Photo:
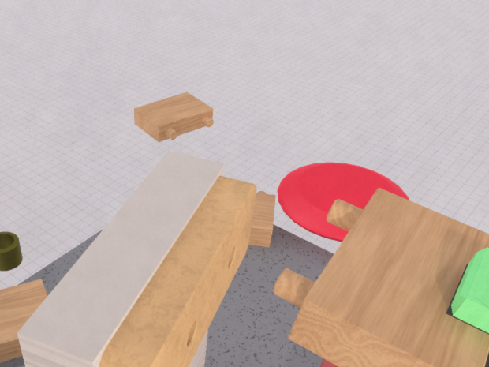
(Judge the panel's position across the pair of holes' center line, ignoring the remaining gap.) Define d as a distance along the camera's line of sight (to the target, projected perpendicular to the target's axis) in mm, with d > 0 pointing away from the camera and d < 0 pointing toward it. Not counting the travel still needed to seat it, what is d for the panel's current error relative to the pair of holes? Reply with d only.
-19
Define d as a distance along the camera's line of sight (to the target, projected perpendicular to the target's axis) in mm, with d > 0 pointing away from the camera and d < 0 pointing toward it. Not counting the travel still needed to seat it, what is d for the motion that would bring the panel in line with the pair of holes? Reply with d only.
19
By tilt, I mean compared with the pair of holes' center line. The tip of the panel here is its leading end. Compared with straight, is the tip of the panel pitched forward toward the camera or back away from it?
The tip is pitched back away from the camera.
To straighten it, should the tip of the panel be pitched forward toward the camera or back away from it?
The tip should be pitched forward toward the camera.
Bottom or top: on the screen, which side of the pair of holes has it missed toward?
top
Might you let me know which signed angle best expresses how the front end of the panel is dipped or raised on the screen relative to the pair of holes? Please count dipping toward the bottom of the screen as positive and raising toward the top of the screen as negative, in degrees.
-11°
